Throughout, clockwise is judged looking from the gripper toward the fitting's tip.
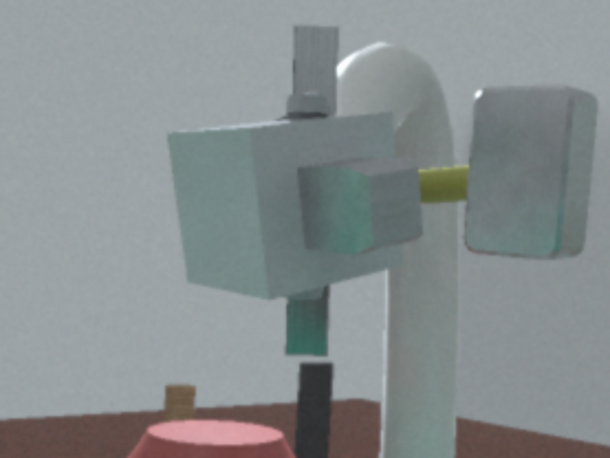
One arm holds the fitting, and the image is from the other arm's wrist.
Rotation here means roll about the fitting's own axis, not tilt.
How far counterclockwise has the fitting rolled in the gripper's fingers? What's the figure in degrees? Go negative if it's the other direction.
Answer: -9.3
